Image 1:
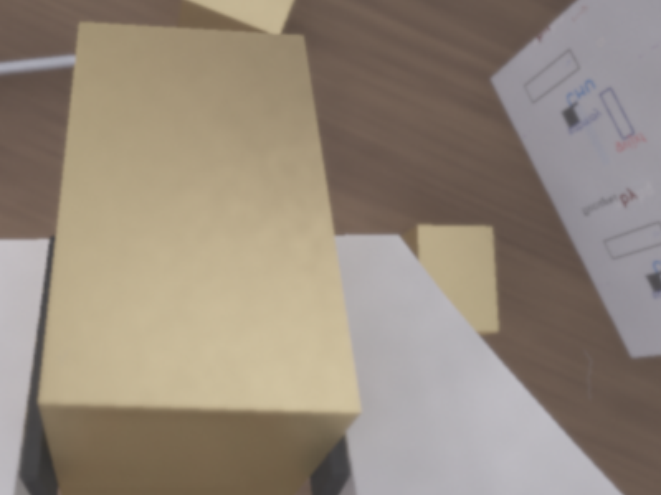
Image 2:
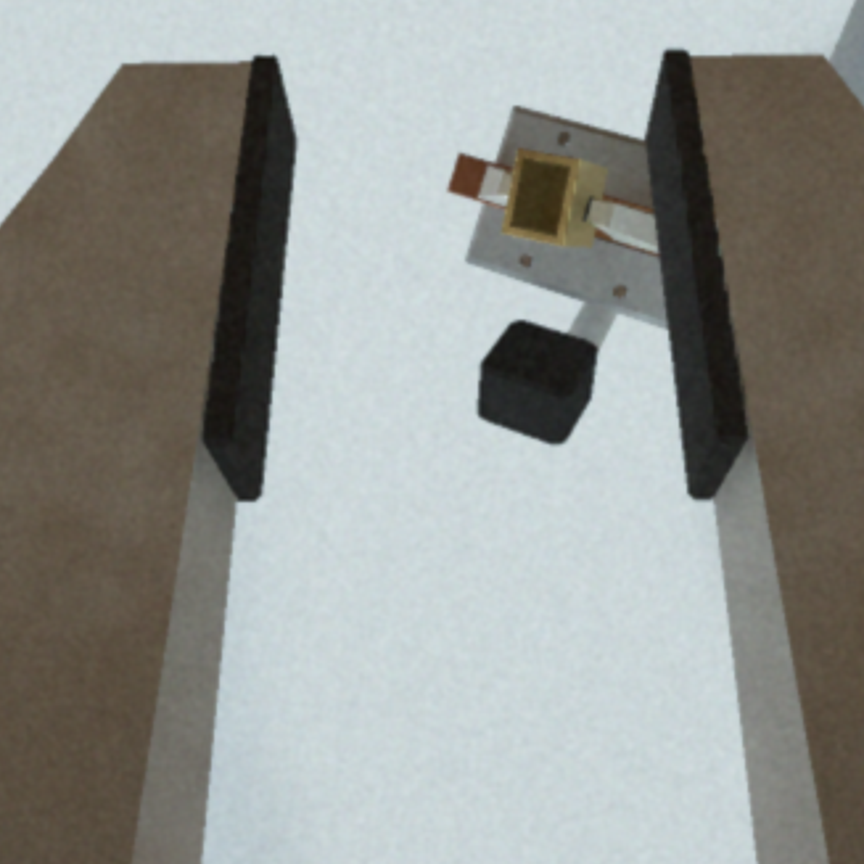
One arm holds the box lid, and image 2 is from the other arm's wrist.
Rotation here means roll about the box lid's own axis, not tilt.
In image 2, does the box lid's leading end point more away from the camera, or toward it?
toward
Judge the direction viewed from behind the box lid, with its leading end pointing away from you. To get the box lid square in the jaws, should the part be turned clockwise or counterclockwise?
counterclockwise
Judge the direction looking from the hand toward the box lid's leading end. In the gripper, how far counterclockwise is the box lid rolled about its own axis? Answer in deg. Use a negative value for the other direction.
-5
